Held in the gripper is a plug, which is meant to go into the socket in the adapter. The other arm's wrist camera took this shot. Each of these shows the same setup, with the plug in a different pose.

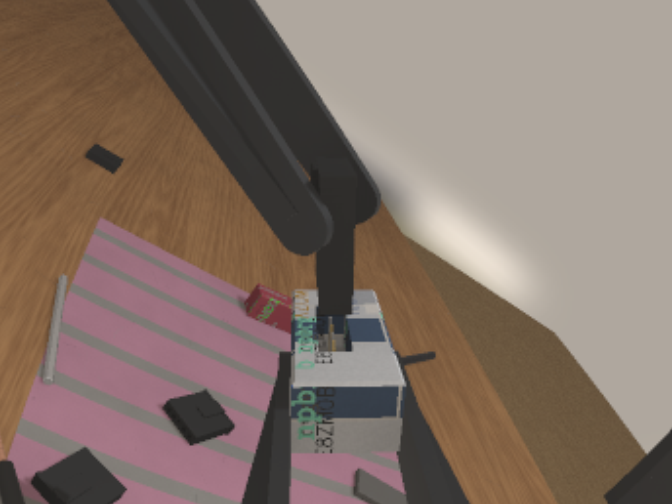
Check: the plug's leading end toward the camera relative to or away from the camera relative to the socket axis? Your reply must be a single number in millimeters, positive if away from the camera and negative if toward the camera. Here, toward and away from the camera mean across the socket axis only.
0

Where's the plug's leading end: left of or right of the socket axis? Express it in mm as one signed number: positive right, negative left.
0

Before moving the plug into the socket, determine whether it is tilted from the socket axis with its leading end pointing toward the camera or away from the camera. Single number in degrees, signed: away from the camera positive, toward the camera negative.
0

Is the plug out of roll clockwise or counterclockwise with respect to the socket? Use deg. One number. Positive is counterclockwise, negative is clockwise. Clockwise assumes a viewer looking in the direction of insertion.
0

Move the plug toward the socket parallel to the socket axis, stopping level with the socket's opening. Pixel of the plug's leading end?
[331, 326]

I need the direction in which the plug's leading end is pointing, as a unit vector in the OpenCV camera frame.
[0.00, 0.95, 0.31]

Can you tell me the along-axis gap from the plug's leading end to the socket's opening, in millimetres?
8 mm

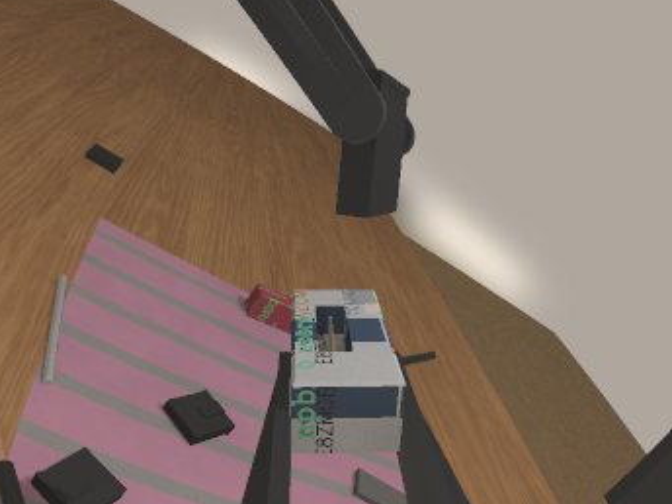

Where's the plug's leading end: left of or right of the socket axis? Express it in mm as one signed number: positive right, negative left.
7

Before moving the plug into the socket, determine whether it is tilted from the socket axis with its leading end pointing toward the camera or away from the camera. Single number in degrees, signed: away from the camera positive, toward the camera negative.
-9

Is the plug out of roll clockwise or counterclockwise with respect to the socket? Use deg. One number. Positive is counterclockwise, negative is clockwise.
-23

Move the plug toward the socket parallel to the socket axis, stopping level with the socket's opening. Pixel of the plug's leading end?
[363, 326]

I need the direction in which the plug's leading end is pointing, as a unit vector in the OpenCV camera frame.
[-0.09, 0.98, 0.16]

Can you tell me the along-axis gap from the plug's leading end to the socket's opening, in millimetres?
27 mm
